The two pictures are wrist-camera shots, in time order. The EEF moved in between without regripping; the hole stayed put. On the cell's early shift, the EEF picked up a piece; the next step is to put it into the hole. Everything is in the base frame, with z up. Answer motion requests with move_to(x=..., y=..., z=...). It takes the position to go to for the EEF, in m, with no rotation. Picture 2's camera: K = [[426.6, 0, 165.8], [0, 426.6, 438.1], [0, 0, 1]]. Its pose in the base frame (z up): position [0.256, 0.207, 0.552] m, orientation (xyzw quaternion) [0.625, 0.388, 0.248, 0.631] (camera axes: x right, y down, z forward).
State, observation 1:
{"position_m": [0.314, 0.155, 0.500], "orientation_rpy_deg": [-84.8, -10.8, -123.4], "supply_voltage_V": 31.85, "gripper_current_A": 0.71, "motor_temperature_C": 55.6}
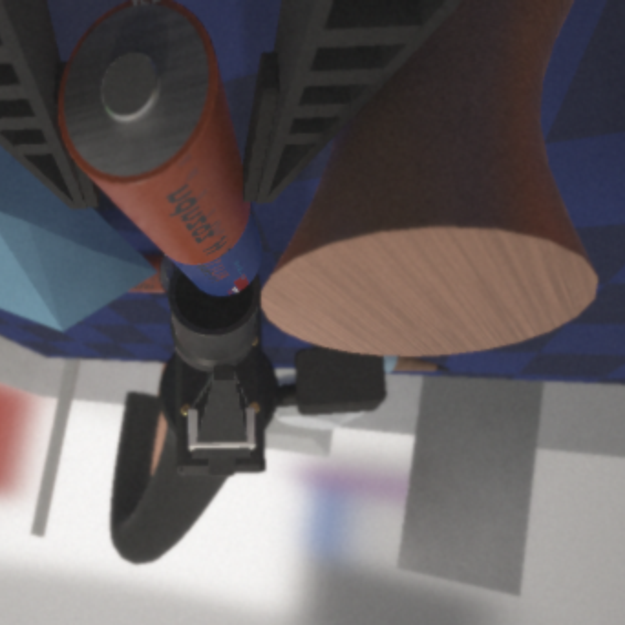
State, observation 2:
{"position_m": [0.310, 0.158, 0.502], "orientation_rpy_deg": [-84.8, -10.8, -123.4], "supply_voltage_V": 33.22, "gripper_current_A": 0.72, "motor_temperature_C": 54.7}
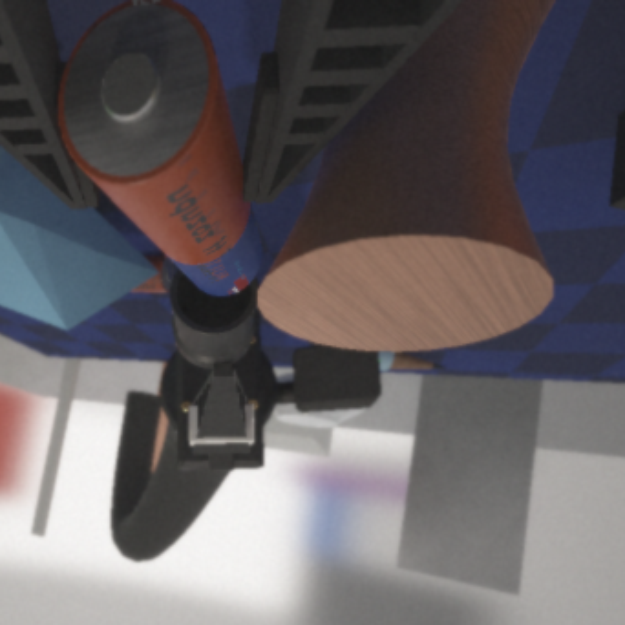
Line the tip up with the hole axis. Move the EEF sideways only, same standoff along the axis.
move_to(x=0.309, y=0.157, z=0.508)
